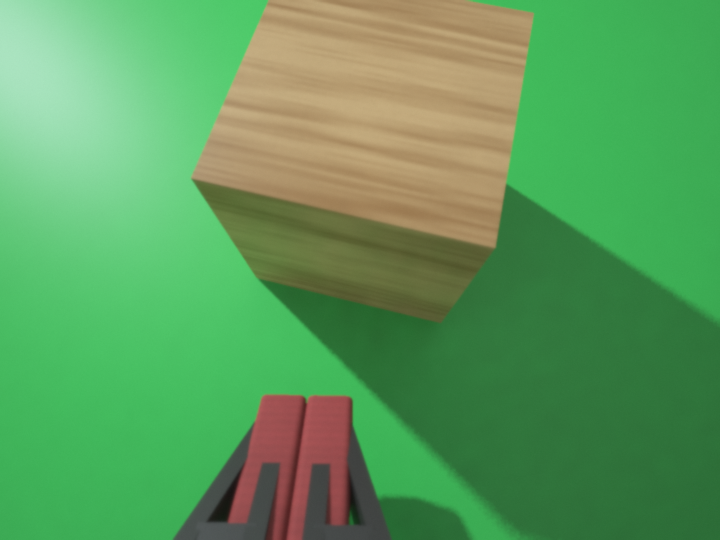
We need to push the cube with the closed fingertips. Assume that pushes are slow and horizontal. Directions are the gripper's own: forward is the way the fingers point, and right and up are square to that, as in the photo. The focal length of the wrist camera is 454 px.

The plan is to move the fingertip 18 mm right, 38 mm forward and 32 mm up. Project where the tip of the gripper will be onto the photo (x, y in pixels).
(398, 185)

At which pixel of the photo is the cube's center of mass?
(372, 167)

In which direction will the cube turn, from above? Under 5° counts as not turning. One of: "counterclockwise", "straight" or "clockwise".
counterclockwise

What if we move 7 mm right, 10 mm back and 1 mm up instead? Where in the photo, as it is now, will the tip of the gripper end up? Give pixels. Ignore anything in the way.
(342, 454)

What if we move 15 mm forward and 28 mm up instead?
(310, 245)

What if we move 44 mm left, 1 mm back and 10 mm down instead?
(92, 449)
